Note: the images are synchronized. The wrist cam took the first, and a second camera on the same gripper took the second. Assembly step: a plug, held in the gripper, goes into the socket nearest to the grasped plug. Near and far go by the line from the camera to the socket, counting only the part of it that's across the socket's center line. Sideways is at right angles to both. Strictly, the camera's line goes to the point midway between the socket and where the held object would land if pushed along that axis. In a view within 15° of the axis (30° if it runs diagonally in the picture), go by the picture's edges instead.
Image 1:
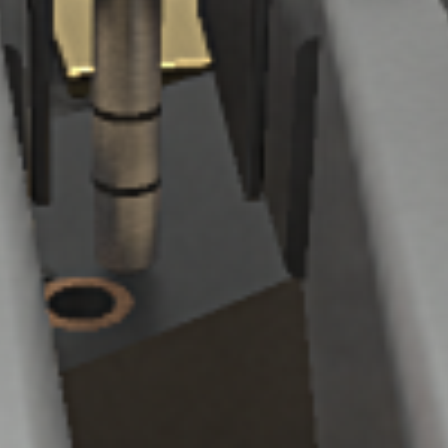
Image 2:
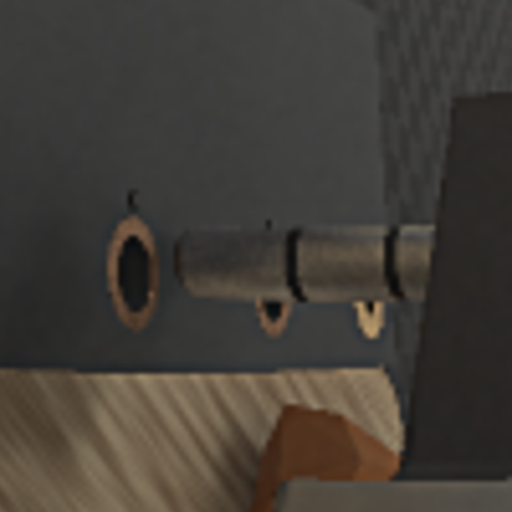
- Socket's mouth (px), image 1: (81, 303)
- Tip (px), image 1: (126, 263)
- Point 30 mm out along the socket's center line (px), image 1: (78, 5)
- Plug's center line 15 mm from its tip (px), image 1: (126, 124)
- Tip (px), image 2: (184, 260)
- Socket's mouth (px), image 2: (134, 273)
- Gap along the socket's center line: 1.4 mm
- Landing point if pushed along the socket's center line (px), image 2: (166, 260)
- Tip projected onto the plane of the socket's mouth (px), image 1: (126, 276)
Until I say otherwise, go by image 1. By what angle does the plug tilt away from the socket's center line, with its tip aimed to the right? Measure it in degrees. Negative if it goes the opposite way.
0
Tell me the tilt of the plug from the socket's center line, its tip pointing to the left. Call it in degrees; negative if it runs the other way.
0
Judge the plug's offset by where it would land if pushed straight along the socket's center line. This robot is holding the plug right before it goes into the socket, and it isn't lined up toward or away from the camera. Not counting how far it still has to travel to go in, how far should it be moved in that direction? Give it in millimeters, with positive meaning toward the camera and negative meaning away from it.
+4.9 mm
